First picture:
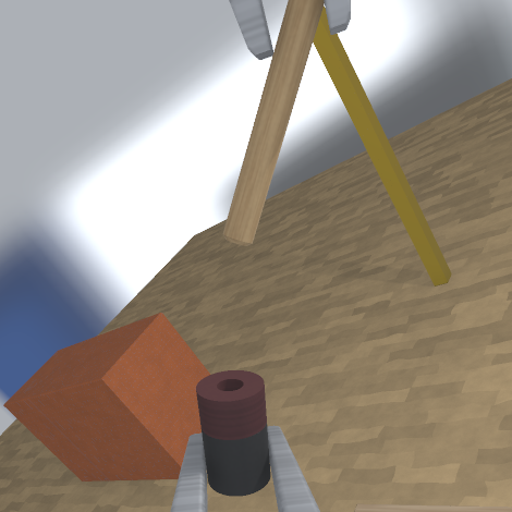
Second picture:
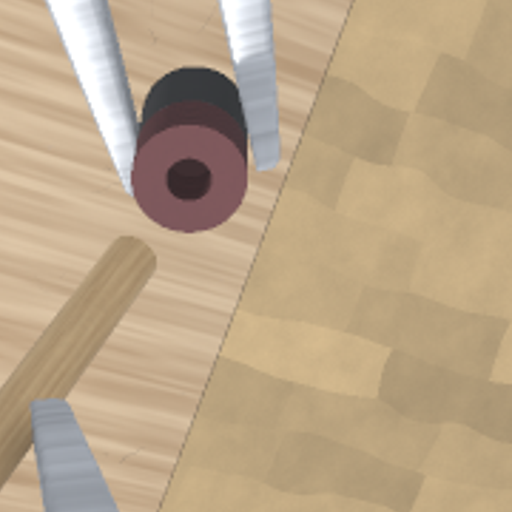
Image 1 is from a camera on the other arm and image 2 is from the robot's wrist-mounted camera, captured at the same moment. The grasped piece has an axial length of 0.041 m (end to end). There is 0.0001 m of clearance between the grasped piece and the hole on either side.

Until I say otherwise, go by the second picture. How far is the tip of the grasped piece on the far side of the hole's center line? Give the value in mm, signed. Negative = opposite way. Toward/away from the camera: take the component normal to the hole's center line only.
-3.3
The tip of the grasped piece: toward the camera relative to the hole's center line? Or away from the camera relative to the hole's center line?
toward
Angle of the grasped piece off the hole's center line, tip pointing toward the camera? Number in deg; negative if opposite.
13
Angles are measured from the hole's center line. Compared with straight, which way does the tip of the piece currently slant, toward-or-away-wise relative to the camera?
Toward the camera
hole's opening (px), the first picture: (230, 384)
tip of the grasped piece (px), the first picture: (236, 242)
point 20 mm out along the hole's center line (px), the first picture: (220, 294)
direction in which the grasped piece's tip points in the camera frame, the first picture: [-0.29, 0.89, 0.34]
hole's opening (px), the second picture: (188, 179)
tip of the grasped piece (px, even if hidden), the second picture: (135, 254)
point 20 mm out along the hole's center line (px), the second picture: (183, 245)
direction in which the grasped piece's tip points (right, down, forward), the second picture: [0.47, -0.56, 0.68]
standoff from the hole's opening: 30.7 mm
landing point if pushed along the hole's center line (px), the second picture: (150, 151)
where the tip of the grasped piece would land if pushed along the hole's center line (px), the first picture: (249, 393)
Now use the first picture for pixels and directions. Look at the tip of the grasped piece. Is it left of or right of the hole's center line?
right
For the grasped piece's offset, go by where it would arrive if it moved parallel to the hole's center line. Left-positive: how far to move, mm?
3.8 mm
